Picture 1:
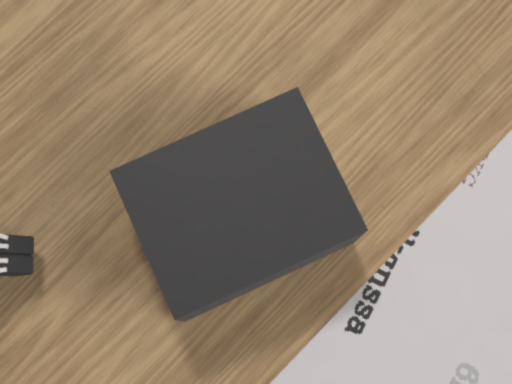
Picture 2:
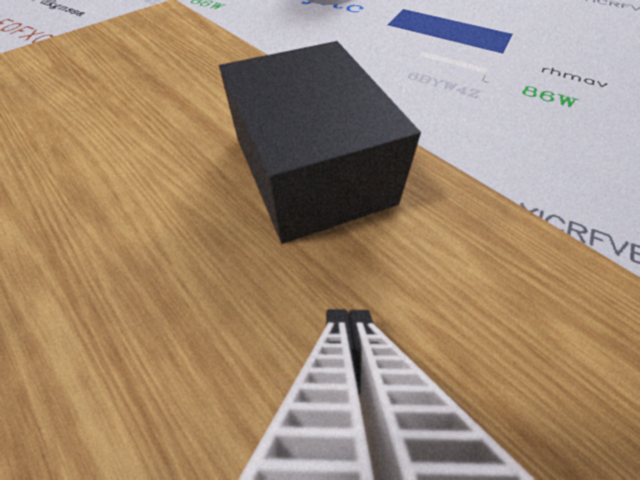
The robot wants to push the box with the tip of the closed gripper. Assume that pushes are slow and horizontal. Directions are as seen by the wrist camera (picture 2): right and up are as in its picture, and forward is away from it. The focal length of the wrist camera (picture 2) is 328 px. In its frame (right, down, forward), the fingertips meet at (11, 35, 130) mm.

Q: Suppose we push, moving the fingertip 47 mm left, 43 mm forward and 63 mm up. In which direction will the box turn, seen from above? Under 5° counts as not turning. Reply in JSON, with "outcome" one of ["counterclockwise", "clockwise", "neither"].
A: {"outcome": "clockwise"}
